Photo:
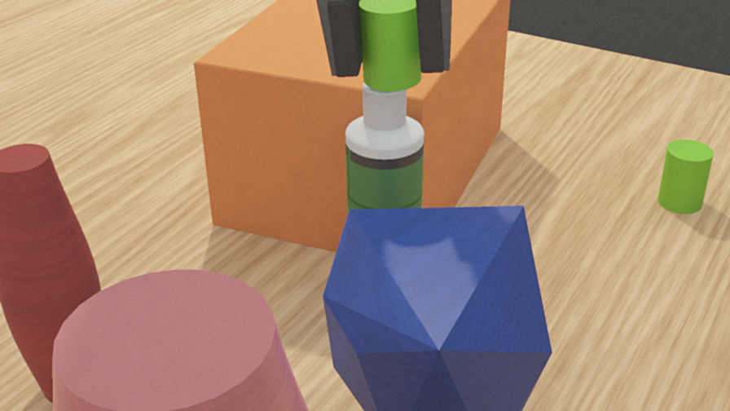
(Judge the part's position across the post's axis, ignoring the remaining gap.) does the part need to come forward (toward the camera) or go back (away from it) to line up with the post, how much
back, 4.3 mm

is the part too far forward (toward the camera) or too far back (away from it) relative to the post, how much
too far forward, 4.3 mm

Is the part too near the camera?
Yes

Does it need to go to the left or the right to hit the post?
left

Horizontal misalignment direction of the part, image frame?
right

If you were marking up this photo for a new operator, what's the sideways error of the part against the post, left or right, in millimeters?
Right, 2.6 mm

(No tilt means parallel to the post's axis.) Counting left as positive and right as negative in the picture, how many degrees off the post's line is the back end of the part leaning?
2°

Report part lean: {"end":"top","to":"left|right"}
{"end":"top","to":"left"}

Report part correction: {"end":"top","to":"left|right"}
{"end":"top","to":"right"}
